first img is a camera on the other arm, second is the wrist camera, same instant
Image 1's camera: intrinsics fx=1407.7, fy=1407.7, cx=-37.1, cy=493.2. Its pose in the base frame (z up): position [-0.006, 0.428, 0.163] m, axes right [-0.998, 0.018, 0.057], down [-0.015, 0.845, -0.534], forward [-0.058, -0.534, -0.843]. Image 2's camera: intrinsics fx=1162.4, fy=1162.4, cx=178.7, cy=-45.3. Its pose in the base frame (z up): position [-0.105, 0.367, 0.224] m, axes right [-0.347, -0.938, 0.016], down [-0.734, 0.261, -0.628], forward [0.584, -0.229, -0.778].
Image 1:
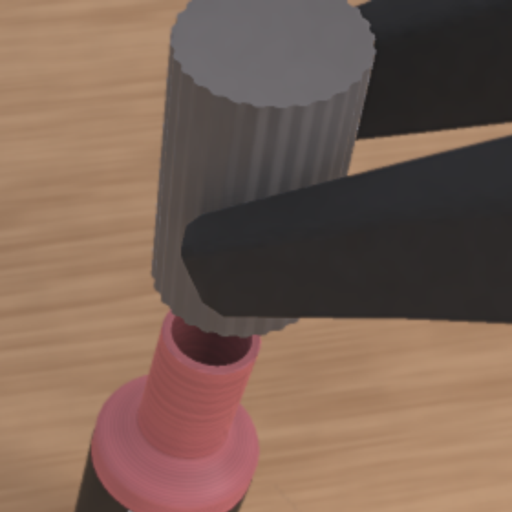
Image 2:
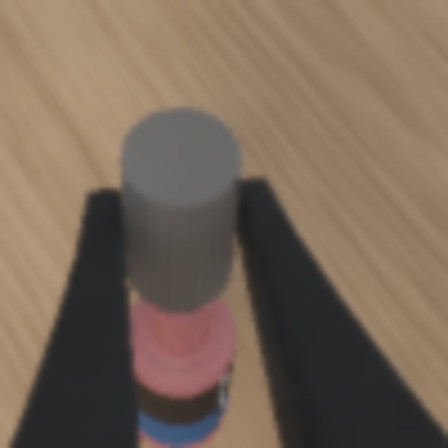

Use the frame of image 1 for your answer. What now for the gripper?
Tilt the gripped cap's top 7° right, pivoting on its lower end. Shift the gripped cap 0.6 mm away from the camera. Then push it straight on.
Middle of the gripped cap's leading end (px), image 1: (236, 272)
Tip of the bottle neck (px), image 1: (211, 333)
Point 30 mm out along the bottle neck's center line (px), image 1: (286, 105)
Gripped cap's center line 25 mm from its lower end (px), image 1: (269, 56)
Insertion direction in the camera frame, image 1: [-0.06, 0.53, 0.84]
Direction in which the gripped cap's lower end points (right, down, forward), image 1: [0.05, 0.56, 0.83]
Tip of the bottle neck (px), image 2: (181, 288)
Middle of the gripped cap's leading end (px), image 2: (178, 263)
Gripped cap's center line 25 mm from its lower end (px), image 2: (180, 162)
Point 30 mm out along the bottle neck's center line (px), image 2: (185, 197)
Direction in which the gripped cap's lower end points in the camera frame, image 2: [-0.01, 0.71, 0.70]
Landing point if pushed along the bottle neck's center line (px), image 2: (177, 290)
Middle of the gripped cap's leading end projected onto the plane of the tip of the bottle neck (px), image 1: (214, 339)
